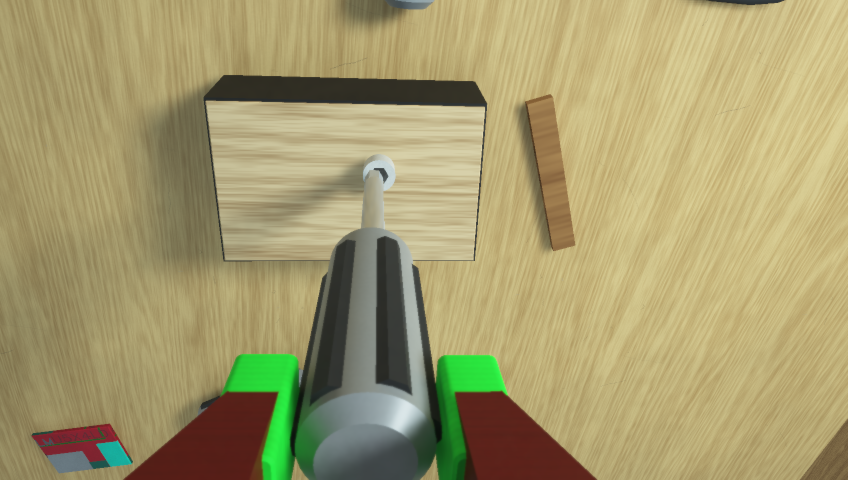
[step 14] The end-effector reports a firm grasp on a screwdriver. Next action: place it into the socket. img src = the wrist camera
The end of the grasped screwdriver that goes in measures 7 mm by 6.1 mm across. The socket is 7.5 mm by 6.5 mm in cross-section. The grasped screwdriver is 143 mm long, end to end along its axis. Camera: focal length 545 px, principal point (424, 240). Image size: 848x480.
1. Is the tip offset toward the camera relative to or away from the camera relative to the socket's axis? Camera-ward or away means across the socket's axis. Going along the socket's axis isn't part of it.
Toward

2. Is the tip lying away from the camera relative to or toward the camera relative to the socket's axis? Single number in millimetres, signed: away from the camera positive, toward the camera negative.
-0.8
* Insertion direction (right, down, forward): [-0.08, -0.40, 0.91]
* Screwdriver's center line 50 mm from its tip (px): (372, 226)
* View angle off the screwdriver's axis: 17°
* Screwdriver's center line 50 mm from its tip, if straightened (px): (372, 226)
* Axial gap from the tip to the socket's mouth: 4.8 mm
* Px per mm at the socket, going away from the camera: 2.4
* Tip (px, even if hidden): (374, 177)
